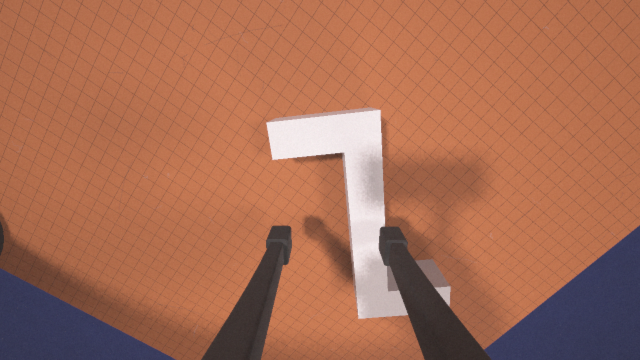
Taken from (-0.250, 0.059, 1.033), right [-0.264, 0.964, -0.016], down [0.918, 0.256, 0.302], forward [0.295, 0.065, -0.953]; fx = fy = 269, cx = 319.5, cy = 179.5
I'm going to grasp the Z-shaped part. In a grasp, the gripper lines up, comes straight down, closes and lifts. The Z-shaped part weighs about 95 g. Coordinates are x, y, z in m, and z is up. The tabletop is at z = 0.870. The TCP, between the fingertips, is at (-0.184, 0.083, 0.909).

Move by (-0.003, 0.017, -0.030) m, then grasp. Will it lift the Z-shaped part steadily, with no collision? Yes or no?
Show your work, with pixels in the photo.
Open fingertips: (325, 215) and (397, 215)
Their height above the table: 0.009 m
Way in: clear.
The fingers overlap it by 0.019 m from their tips.
Width at the pads: 0.019 m
Once gripped, the pads press on it about 5° from head-on.
Weight: about 95 g
Center of mass: (364, 216), 0.002 m horizontally from the middle of where it's gripped
The pads can hold that.
Answer: Yes

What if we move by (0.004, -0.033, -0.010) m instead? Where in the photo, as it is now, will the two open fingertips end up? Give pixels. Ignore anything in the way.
(234, 220) and (316, 220)

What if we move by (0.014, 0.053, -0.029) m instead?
(371, 253) and (441, 253)
